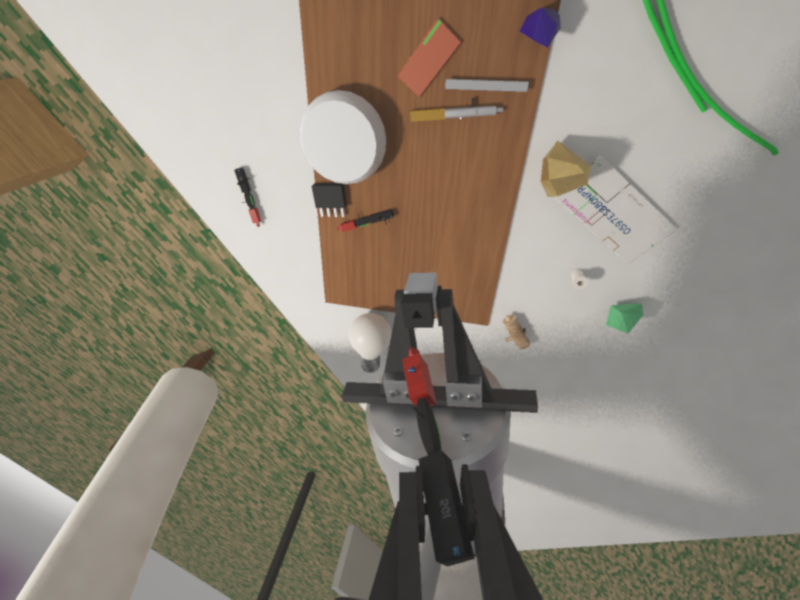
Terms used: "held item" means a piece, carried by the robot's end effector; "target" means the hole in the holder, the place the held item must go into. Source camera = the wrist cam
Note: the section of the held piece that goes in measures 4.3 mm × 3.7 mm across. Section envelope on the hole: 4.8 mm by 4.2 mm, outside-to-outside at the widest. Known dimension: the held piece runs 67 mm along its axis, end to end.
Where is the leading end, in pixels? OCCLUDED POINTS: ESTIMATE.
(412, 350)
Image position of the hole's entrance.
(417, 315)
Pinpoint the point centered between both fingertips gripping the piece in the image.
(441, 474)
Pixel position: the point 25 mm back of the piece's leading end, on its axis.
(424, 409)
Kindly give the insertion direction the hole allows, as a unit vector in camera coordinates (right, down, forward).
[0.18, -0.58, 0.80]
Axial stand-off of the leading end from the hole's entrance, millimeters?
15.2 mm
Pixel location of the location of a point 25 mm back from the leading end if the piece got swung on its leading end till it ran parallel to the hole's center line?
(401, 403)
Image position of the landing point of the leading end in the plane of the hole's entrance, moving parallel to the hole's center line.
(418, 324)
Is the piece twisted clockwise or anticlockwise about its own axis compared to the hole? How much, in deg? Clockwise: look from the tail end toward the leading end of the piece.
Can't tell exactly from this view: probably between 1° anticlockwise and 29° anticlockwise. A closer look or another angle would help.
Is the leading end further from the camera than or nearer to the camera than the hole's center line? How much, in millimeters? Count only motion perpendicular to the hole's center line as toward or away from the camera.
4.5 mm further
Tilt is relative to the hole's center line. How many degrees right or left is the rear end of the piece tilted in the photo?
18° right.
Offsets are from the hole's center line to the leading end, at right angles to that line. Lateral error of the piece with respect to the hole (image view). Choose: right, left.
Right
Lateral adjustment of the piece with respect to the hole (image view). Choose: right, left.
Left
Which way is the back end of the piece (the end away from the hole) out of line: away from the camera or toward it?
Away from the camera
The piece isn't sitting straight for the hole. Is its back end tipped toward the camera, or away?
Away
